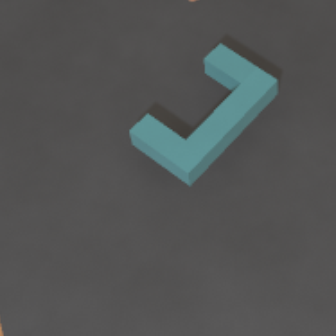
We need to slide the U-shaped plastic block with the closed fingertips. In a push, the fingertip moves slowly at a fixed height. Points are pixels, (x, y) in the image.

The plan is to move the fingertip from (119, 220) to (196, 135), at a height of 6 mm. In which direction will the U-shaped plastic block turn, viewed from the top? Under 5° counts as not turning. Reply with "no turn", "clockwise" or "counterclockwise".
no turn
